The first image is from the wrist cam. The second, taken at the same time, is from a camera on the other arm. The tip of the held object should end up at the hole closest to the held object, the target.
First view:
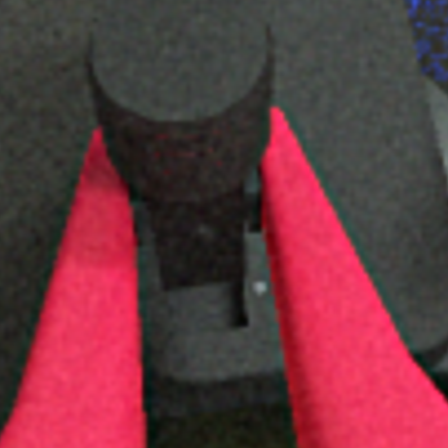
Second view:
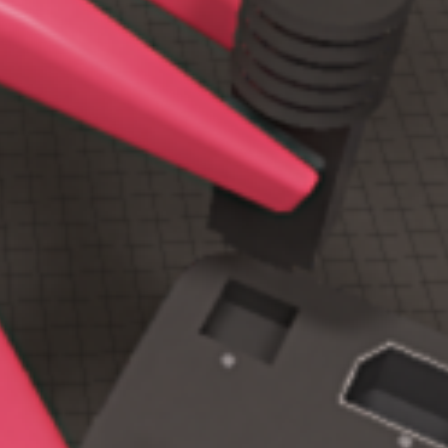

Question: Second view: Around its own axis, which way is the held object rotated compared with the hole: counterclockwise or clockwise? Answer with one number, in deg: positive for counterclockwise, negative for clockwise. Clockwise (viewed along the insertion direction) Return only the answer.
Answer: 0
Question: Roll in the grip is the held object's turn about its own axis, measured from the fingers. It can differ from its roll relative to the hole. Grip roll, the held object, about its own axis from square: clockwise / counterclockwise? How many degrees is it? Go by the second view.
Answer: 0°
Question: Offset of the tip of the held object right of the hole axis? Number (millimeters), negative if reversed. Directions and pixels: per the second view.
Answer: 0
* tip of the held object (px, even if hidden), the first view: (200, 249)
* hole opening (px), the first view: (206, 295)
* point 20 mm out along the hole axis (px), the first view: (201, 248)
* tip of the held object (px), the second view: (266, 248)
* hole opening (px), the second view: (249, 320)
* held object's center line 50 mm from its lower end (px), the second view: (320, 16)
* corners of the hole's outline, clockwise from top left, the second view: (228, 277), (300, 308), (271, 366), (198, 332)
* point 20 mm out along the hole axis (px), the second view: (266, 247)
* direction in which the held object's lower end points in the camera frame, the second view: [0.02, 0.68, 0.74]
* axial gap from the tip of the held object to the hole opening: 20 mm
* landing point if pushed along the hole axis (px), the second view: (249, 320)
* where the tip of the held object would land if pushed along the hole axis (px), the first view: (205, 295)
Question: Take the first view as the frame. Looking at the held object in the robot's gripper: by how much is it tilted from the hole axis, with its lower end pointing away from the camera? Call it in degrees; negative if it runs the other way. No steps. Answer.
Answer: 0
